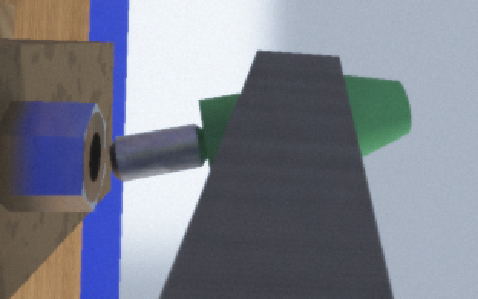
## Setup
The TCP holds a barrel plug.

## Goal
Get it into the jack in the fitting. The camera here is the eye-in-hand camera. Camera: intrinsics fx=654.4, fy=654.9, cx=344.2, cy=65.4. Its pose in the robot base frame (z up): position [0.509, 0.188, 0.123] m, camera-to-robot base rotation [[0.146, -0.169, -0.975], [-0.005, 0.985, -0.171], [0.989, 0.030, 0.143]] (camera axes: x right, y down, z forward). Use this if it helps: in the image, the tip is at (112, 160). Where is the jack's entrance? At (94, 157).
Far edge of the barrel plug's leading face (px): (114, 161)
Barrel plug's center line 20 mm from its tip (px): (276, 130)
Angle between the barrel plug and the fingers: 106 degrees
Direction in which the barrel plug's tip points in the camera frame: [-0.96, 0.16, -0.23]
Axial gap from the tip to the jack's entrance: 1.5 mm
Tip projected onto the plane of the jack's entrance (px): (99, 160)
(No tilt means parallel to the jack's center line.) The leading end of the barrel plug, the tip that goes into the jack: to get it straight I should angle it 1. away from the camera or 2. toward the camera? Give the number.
1
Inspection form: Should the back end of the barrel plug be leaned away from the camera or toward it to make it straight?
The back end should be leaned 3° toward the camera.
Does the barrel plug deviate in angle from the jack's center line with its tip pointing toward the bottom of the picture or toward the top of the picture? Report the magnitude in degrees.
11 degrees down
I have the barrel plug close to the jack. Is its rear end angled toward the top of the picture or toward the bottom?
Top
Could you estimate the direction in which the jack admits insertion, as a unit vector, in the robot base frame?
[0.00, 0.00, -1.00]
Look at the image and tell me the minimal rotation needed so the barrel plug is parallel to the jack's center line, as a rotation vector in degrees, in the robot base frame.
[-12, 3, 0]
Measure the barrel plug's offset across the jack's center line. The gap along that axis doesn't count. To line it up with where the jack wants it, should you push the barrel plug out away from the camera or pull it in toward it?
Pull in
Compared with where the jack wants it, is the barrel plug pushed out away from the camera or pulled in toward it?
Pushed out
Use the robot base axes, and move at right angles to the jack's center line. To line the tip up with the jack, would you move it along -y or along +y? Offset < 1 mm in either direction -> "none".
none
